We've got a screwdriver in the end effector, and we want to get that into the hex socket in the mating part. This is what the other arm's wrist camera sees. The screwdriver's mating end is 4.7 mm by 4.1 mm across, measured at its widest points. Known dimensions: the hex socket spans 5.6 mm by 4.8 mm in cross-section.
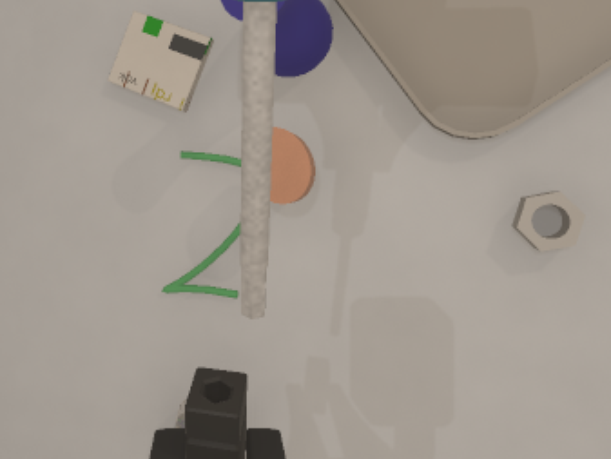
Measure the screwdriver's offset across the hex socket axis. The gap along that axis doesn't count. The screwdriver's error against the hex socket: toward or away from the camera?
Away

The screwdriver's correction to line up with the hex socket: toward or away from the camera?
Toward

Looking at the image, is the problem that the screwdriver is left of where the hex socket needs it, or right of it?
It's right of it.

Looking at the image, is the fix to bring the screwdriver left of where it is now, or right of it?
The fix is to bring it left.

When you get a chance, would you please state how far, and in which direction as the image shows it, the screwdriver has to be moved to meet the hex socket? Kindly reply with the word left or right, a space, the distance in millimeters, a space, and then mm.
left 6.3 mm
